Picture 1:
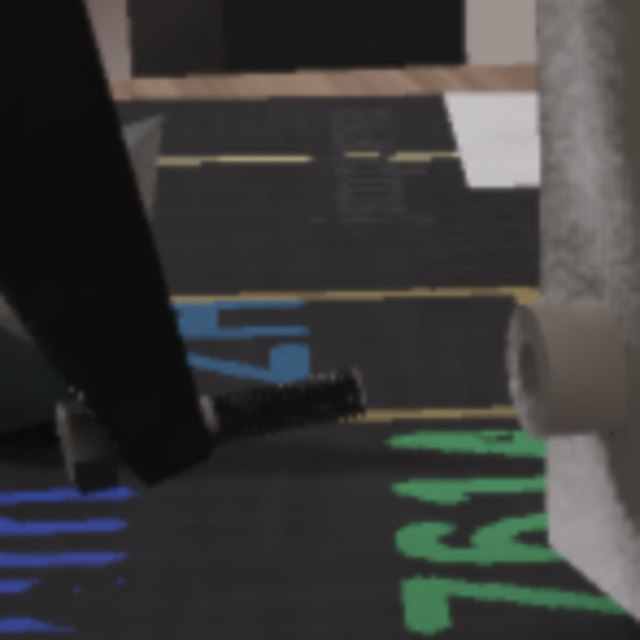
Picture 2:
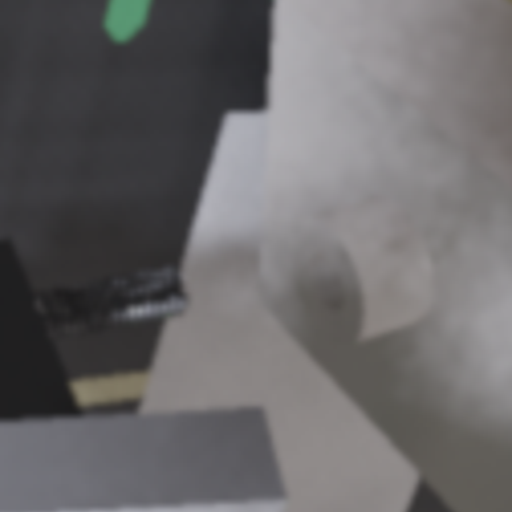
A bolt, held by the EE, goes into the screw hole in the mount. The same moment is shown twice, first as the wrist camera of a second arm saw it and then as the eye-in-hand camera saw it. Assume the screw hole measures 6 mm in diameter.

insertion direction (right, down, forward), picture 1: [0.91, -0.14, 0.38]
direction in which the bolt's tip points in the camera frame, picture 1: [0.93, -0.23, 0.28]
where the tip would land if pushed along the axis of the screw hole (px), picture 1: (515, 376)
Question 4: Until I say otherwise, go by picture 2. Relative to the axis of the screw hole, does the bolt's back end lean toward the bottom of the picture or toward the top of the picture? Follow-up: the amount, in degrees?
7 deg up
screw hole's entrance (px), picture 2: (326, 281)
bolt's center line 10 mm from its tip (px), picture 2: (79, 309)
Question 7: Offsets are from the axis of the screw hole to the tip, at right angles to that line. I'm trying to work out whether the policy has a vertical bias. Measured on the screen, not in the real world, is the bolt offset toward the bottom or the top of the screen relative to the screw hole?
Top
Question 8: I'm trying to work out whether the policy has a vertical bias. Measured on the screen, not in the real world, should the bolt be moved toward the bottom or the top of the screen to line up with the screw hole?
Bottom
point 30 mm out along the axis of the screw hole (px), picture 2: (49, 376)
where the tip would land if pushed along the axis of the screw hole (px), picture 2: (321, 242)
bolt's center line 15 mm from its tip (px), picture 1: (204, 422)
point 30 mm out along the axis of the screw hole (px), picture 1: (220, 402)
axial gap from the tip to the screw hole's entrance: 15.7 mm
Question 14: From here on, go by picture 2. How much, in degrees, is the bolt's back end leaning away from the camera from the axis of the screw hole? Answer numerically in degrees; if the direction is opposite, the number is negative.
+2
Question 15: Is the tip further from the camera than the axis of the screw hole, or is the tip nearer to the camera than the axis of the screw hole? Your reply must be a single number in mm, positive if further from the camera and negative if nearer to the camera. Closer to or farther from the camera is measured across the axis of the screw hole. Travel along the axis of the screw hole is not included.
-1.8
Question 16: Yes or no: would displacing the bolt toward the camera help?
No
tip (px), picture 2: (179, 290)
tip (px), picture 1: (359, 391)
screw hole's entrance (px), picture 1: (528, 372)
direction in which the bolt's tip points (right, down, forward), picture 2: [0.96, -0.17, 0.21]
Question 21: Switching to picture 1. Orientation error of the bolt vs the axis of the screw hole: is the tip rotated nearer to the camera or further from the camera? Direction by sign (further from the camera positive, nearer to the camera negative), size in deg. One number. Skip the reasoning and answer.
-5
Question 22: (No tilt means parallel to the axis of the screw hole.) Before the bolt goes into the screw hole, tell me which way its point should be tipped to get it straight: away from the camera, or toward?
Away
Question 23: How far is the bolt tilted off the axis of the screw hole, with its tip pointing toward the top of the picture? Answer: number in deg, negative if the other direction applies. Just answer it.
+6
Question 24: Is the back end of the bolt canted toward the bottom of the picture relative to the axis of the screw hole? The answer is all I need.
yes
